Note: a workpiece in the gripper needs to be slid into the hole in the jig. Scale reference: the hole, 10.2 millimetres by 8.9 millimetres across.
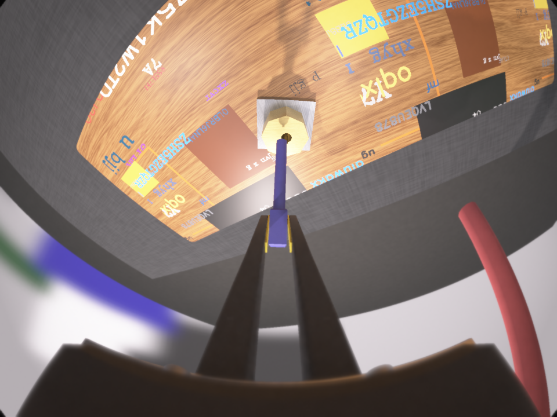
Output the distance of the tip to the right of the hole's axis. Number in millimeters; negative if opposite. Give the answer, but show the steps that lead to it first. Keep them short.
Tip at (281, 141), hole at (286, 137)
Gap along the axis ≈ 13.5 mm
Pushed straight in, it lands at (281, 133)
Its miss has a component of 4.6 px to the left
Scale that way ≈ 1.2 px/mm
Offset = 4.6 / 1.2 = 3.8 mm
So: -3.8
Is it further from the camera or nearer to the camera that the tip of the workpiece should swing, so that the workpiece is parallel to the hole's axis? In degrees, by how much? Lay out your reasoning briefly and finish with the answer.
If it were straight, the workpiece would be seen about 29° from end-on
It's seen about 57° from end-on
Its rear end leans 57 - 29 = 28° further from the camera, so its tip points nearer to the camera
So: further, 28 deg
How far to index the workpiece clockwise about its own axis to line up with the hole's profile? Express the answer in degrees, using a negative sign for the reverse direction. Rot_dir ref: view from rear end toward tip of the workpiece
2
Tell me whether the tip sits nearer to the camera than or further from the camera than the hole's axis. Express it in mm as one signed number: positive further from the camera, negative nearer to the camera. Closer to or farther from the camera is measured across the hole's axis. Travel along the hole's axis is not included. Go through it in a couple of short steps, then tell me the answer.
Tip at (281, 141), hole at (286, 137)
Gap along the axis ≈ 13.5 mm
Pushed straight in, it lands at (281, 133)
Its miss has a component of 3.8 px nearer to the camera
Scale that way ≈ 1.05 px/mm
Offset = 3.8 / 1.05 = 3.6 mm
So: -3.6
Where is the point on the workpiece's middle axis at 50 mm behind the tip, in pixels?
(279, 203)
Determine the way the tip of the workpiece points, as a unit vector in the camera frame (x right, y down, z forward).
[0.04, -0.97, 0.25]
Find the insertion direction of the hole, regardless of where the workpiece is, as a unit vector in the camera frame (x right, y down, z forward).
[0.02, -0.73, 0.69]
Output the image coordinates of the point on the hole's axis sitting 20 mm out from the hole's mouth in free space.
(286, 149)
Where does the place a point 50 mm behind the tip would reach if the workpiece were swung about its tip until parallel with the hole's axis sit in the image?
(280, 182)
